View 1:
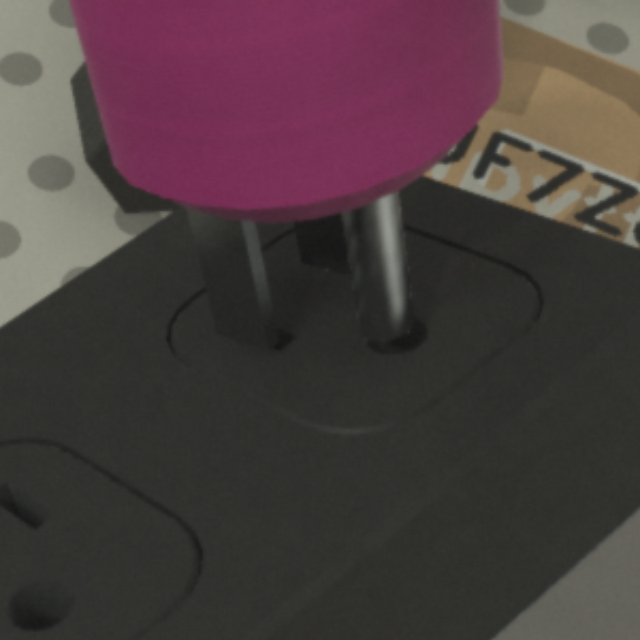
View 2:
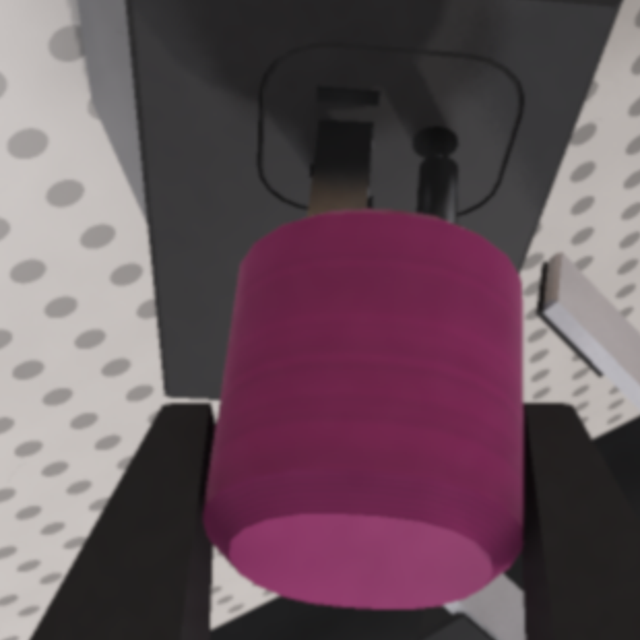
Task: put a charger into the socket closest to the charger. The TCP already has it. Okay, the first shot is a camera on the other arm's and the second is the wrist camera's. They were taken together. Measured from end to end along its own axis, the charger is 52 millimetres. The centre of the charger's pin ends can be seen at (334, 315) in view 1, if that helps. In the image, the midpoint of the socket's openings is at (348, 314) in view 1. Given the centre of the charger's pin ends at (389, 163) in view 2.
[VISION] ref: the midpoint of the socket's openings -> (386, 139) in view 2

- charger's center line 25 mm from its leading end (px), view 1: (289, 50)
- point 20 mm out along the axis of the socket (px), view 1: (327, 115)
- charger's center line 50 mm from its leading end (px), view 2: (361, 547)
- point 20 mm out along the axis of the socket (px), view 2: (387, 276)
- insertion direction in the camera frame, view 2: [0.00, -0.88, 0.47]
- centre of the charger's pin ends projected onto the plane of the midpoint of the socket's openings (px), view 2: (389, 153)
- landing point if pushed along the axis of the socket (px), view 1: (336, 329)
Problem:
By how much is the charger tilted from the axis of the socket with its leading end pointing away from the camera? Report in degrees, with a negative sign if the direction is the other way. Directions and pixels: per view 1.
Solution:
-3
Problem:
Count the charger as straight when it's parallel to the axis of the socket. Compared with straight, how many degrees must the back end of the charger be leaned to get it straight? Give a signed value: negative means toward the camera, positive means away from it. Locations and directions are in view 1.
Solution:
-3°
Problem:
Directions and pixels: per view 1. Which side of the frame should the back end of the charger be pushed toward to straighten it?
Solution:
Right
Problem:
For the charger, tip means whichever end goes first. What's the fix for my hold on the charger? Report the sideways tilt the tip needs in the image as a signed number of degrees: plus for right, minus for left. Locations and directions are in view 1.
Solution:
-3°
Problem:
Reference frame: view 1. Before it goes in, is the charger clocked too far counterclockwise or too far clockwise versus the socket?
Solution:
counterclockwise
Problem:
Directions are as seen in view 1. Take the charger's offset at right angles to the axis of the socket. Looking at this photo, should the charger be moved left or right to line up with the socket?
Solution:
It should be moved right.
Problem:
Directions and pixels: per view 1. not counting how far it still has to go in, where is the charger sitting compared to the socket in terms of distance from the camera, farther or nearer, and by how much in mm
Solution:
nearer, 2.1 mm
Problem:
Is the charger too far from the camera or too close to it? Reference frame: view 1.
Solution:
Too close to the camera, by 2.1 mm.
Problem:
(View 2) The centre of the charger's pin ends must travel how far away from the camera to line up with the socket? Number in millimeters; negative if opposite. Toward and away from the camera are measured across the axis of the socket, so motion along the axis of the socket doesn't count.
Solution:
-2.4
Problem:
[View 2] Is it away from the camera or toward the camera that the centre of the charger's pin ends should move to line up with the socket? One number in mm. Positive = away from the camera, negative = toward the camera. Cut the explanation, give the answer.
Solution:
-2.4
